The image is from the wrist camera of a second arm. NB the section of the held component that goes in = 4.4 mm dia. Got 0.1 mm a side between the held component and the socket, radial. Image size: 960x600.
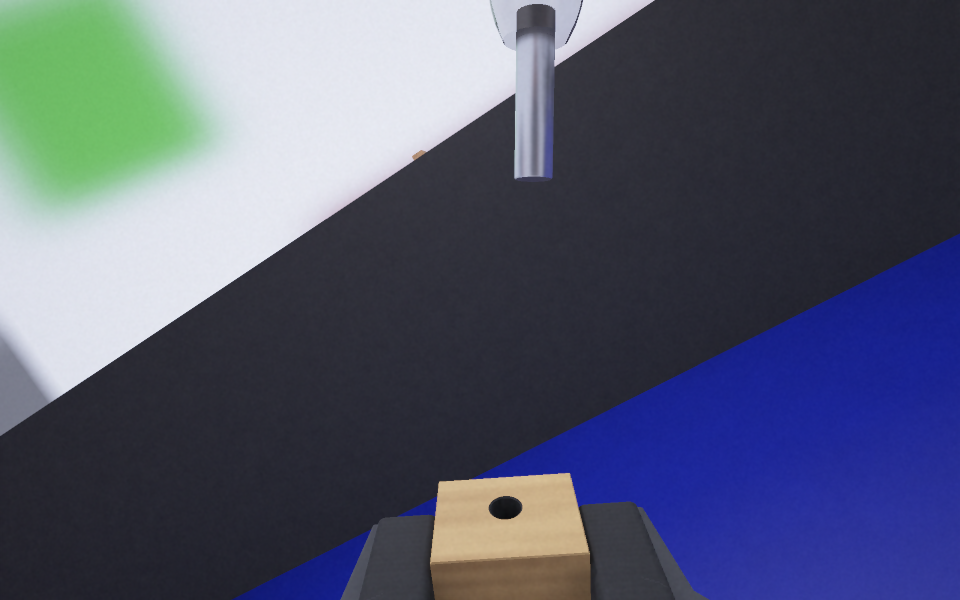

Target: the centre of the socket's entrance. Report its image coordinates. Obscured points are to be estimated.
[505, 507]

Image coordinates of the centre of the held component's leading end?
[533, 179]

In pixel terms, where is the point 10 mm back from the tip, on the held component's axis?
[534, 89]

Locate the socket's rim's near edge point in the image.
[505, 518]

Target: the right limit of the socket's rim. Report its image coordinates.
[520, 506]

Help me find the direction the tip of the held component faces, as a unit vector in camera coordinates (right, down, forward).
[-0.01, 1.00, 0.07]

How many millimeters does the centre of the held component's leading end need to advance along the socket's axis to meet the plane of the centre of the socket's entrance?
48 mm

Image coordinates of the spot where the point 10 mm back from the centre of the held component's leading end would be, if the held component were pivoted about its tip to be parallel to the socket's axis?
[529, 85]

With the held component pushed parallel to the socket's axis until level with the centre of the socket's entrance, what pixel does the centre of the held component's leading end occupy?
[549, 517]

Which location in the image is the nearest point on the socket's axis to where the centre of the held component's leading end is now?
[479, 180]

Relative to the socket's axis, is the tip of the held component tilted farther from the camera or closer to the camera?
closer

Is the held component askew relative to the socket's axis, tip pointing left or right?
left

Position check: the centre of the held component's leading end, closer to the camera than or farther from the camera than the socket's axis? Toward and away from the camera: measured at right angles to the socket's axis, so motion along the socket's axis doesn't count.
closer

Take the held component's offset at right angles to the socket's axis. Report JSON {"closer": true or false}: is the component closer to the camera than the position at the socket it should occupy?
{"closer": true}
